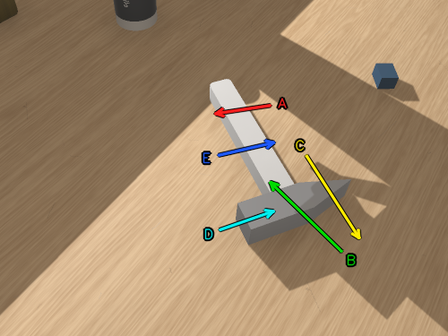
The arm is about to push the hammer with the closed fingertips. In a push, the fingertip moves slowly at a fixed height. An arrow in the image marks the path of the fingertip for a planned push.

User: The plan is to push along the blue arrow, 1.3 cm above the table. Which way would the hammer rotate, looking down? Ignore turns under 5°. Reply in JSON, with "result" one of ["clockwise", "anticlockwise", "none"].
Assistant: {"result": "clockwise"}
